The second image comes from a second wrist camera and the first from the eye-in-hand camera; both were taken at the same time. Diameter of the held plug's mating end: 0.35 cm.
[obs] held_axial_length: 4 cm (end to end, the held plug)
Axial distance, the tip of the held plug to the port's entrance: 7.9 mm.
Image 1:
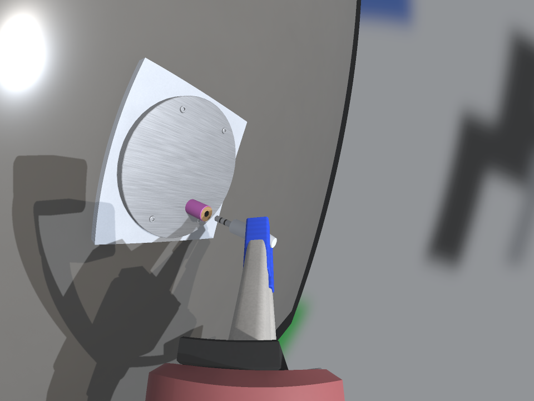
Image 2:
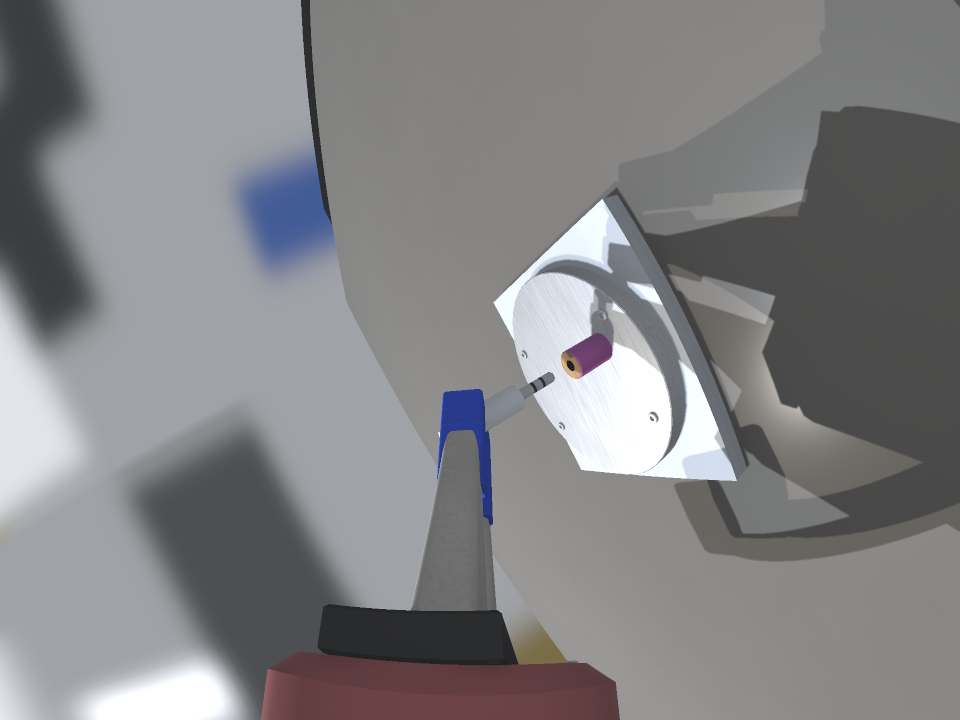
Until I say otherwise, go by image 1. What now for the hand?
It's lined up and straight, so slide it straight in.
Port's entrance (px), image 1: (206, 213)
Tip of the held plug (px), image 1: (215, 218)
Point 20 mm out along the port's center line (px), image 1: (231, 225)
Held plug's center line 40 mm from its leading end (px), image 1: (273, 242)
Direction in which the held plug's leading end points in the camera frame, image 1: [-0.84, -0.27, 0.47]
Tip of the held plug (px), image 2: (552, 376)
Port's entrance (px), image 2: (570, 365)
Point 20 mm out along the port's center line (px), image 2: (522, 394)
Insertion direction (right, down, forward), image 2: [0.83, -0.43, 0.35]
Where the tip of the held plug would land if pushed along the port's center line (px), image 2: (570, 365)
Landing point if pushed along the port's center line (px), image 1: (206, 213)
